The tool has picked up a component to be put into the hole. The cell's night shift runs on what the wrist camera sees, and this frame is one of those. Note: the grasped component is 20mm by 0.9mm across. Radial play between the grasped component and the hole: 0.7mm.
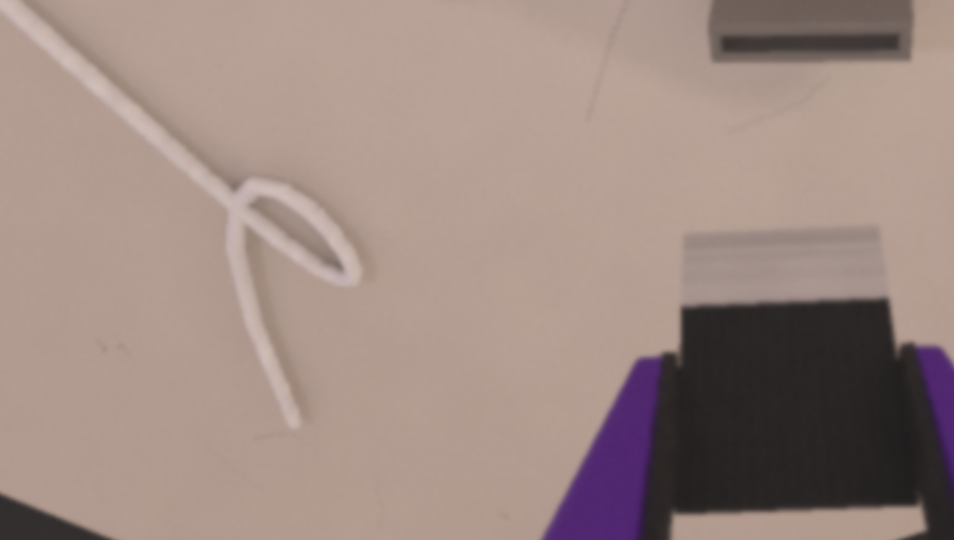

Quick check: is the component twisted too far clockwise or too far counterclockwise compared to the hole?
clockwise

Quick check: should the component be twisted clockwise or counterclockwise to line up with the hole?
counterclockwise

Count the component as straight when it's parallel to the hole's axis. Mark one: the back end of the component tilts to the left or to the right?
right

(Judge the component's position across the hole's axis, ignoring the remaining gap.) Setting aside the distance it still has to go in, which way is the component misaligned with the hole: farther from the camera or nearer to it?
Farther

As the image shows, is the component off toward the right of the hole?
No

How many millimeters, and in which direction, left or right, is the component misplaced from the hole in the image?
1.3 mm, left

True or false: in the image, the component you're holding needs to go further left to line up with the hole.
False
